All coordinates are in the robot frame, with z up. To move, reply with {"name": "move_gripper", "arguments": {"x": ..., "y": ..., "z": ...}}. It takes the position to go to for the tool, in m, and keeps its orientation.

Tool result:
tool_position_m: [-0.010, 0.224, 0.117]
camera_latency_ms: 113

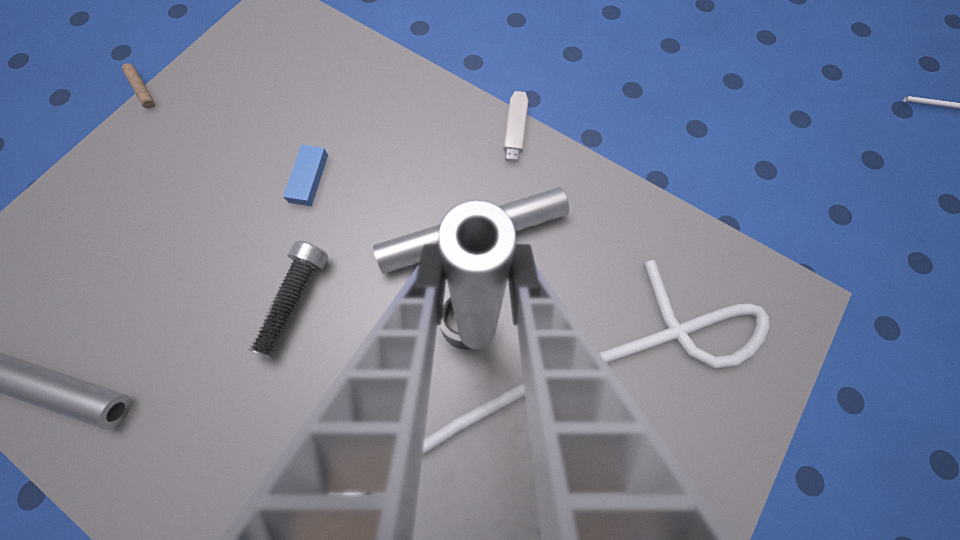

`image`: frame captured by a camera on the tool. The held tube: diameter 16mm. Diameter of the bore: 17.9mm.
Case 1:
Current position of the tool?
[-0.010, 0.224, 0.117]
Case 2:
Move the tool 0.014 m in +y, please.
{"name": "move_gripper", "arguments": {"x": -0.010, "y": 0.238, "z": 0.117}}
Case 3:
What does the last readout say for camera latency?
113 ms
